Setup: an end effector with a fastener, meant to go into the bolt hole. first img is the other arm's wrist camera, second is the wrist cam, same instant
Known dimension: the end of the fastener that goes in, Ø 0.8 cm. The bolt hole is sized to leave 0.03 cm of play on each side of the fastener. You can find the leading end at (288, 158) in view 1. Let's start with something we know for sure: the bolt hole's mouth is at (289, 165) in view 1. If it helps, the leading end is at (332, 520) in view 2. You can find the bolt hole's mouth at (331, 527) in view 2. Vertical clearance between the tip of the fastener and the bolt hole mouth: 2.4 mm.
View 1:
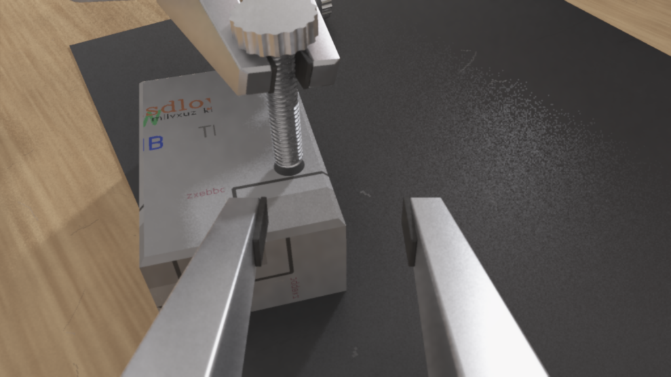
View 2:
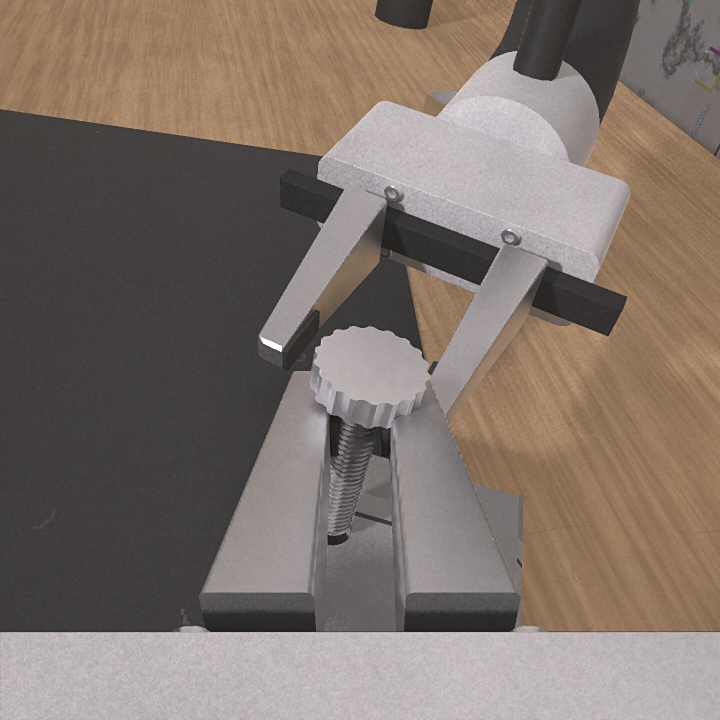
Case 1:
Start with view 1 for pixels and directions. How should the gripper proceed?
It's lined up and straight, so guide it straight in.
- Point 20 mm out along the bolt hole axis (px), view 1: (283, 106)
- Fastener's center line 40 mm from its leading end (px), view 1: (274, 22)
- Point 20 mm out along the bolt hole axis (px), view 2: (347, 463)
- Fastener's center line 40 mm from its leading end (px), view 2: (370, 374)
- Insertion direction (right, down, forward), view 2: [-0.18, 0.75, 0.64]
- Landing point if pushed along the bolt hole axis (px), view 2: (330, 527)
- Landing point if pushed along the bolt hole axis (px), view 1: (289, 165)
